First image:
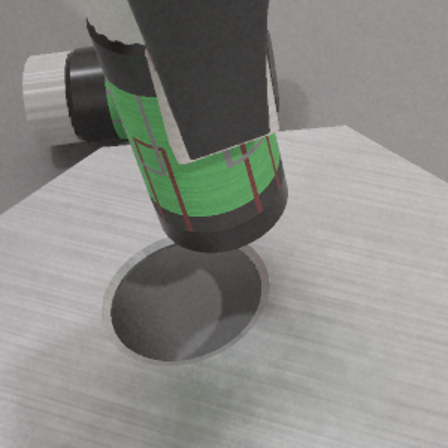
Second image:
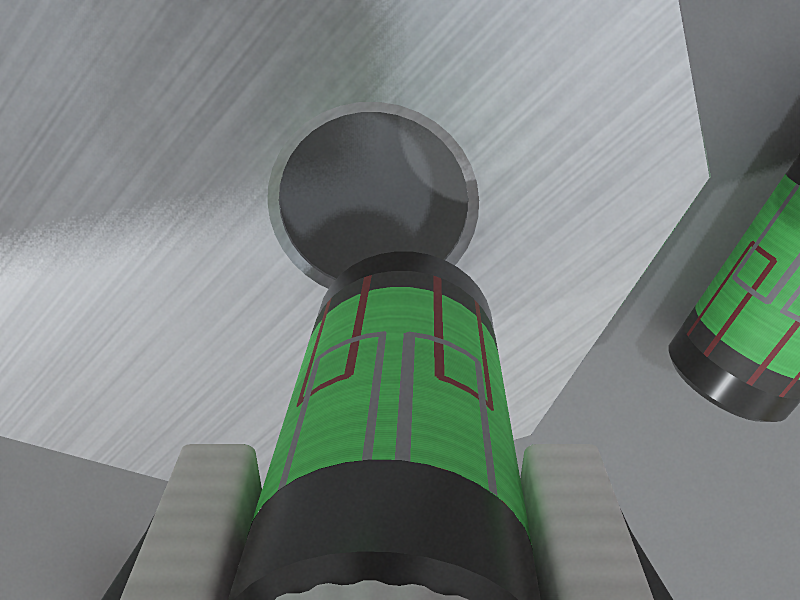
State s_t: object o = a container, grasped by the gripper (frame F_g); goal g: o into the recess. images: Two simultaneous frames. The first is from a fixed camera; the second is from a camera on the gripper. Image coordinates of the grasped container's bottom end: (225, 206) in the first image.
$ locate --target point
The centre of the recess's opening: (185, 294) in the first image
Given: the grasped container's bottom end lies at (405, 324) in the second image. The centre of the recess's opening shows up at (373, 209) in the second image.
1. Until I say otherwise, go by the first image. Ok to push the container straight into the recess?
No. Swing the container's tail end 2 degrees right and 2 degrees away from the camera, pivoting on its leading end. Move the container 1.35 cm left and 0.73 cm toward the camera. Then push it straight in.
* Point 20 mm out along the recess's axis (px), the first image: (167, 235)
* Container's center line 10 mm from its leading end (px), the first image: (216, 176)
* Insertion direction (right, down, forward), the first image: [0.07, 0.77, 0.63]
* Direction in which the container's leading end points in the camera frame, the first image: [0.10, 0.74, 0.67]
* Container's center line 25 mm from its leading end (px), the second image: (398, 421)
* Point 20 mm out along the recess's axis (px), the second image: (367, 261)
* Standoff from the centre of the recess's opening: 1.62 cm
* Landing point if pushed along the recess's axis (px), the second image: (405, 278)
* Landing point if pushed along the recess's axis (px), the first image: (236, 253)
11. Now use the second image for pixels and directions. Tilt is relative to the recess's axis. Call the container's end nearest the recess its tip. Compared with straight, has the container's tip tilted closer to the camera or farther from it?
Farther from the camera.
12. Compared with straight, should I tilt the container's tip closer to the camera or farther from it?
Closer to the camera.
